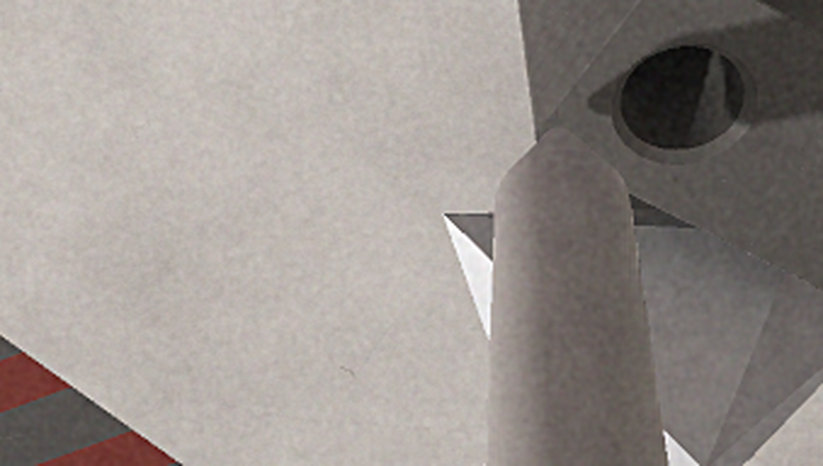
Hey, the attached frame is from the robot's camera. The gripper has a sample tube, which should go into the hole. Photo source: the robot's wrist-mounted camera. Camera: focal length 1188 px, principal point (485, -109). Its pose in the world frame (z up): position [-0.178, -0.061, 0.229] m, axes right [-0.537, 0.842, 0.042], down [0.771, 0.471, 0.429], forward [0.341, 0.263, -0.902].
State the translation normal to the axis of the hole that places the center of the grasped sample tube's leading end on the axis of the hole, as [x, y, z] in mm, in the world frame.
[-11.9, 19.2, 0.0]

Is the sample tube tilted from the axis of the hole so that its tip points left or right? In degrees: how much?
3 deg right

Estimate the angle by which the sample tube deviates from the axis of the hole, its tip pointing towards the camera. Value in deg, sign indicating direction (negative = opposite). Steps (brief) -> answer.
If it were straight, the sample tube would be seen about 38° from end-on
It's seen about 32° from end-on
Its rear end leans 38 - 32 = 6° closer to the camera, so its tip points farther from the camera
So: -6

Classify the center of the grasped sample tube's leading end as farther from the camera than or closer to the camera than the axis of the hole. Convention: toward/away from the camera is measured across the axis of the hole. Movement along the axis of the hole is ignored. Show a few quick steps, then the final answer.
Tip at (559, 140), hole at (684, 105)
Gap along the axis ≈ 9.2 mm
Pushed straight in, it lands at (553, 107)
Its miss has a component of 27.2 px closer to the camera
Scale that way ≈ 4.77 px/mm
Offset = 27.2 / 4.77 = 5.7 mm
So: closer

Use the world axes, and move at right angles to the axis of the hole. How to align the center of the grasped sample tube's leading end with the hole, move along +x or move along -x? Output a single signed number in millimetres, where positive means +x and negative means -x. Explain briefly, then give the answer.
Move right ≈ 21.8 mm, along [-0.73, 0.69, 0.00]
Move farther from the camera ≈ 5.7 mm, along [0.69, 0.73, 0.00]
x: 21.8 × -0.73 + 5.7 × 0.69 = -12.0 mm
So: -12.0
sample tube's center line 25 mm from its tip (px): (564, 234)
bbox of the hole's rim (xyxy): [621, 52, 747, 155]
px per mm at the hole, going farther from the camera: 4.7
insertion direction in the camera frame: [-0.04, -0.43, 0.90]
